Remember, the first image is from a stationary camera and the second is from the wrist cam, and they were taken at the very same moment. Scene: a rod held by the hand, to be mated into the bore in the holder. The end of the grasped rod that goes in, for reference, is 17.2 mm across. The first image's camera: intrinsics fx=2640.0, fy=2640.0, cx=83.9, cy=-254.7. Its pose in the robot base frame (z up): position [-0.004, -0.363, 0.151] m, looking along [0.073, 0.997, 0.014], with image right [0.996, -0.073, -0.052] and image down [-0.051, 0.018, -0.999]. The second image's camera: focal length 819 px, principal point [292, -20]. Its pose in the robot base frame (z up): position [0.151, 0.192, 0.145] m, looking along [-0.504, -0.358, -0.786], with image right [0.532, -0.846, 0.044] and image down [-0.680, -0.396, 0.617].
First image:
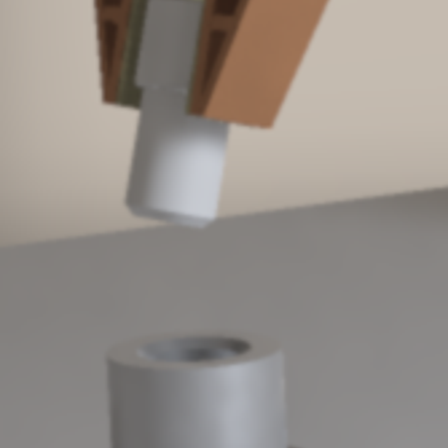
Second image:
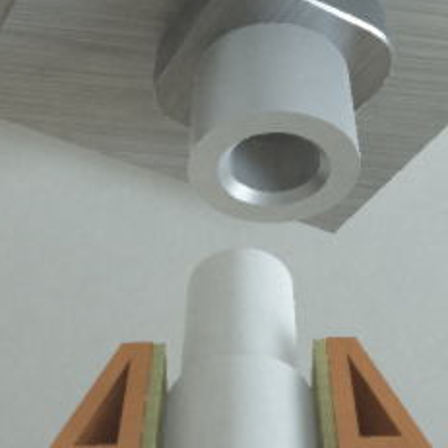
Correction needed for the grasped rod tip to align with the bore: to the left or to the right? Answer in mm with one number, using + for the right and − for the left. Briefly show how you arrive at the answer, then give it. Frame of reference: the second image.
Tip at [240, 280], bore at [274, 170]
Gap along the axis ≈ 22.8 mm
Pushed straight in, it lands at [240, 170]
Its miss has a component of 33.5 px to the left
Scale that way ≈ 5.31 px/mm
Offset = 33.5 / 5.31 = 6.3 mm
Final answer: 6.3
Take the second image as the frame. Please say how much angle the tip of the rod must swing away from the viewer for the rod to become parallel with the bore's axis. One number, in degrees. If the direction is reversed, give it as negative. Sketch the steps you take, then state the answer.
If it were straight, the rod would be seen about 58° from end-on
It's seen about 43° from end-on
Its tail end leans 58 - 43 = 15° toward the viewer, so its tip points away from the viewer
Final answer: -15
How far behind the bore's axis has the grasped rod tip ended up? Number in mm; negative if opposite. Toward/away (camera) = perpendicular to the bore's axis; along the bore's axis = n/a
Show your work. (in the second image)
The second image: tip at [240, 280], bore at [274, 170]
The first image: tip at [167, 221], bore at [193, 349]
Let g be the gap along the axis, d the offset away from the second image's camera, and s the offset to the right in the second image
s ≈ -6.3 mm
In the second image it looks 17.5 mm out along the axis: 0.78 g + 0.63 d + 0.02 s = 17.5
In the first image it looks 23.4 mm out along the axis: 0.98 g - 0.13 d - 0.17 s = 23.4
Solving: g = 22.8 mm, d = -0.2 mm
Final answer: -0.2
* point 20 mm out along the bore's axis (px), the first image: [188, 240]
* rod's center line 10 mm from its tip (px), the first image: [176, 168]
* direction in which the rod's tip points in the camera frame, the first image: [-0.17, 0.97, -0.16]
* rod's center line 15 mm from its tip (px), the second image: [239, 353]
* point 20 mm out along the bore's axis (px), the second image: [277, 265]
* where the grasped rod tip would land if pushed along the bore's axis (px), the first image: [174, 343]
